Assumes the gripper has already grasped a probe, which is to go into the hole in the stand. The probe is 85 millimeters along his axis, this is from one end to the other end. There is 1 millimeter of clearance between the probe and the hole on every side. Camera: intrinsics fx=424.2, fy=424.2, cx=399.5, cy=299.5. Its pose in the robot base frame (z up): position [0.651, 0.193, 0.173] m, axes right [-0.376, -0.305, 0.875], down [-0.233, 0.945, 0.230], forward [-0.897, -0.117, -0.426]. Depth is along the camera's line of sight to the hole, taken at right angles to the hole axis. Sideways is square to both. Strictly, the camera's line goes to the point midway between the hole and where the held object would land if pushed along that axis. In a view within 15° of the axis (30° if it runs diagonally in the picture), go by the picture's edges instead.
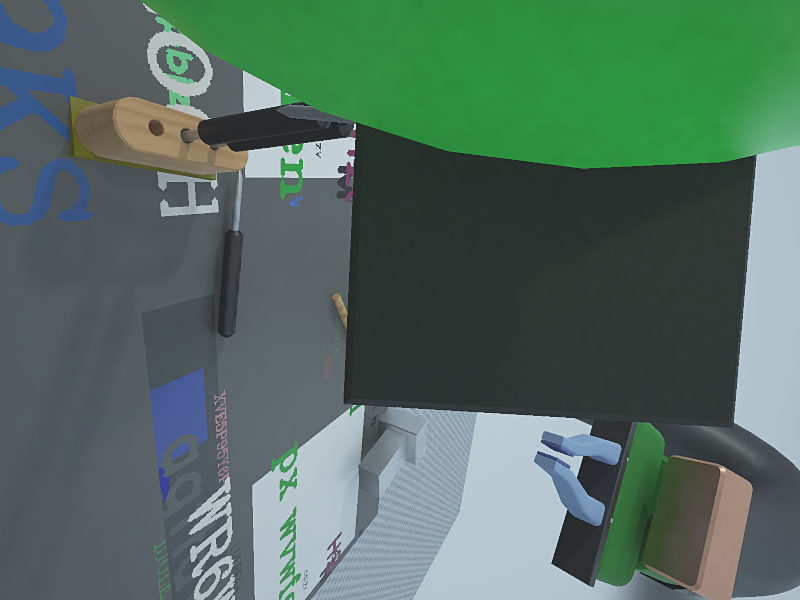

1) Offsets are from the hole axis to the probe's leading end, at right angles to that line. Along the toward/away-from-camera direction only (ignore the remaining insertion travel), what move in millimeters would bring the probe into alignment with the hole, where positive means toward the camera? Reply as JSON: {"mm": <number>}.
{"mm": 3.2}

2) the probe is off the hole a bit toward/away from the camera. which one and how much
away, 3.2 mm

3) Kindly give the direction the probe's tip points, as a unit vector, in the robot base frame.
[0.02, -0.02, -1.00]

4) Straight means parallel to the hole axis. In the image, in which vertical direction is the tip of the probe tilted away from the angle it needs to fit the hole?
Up

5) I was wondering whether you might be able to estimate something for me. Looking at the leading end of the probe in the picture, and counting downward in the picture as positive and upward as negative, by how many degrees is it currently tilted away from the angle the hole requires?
-10.4°

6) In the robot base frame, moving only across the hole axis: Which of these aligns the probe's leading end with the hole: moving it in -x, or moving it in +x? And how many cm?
+x, 0.32 cm

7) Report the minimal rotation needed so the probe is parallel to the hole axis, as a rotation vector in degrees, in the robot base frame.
[10, 4, 0]
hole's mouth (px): [156, 128]
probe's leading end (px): [276, 110]
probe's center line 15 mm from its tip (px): [317, 113]
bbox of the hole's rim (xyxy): [148, 119, 164, 136]
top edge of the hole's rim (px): [153, 119]
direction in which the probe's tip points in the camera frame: [-0.88, -0.25, 0.41]
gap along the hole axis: 5.15 cm
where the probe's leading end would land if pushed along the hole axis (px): [166, 130]
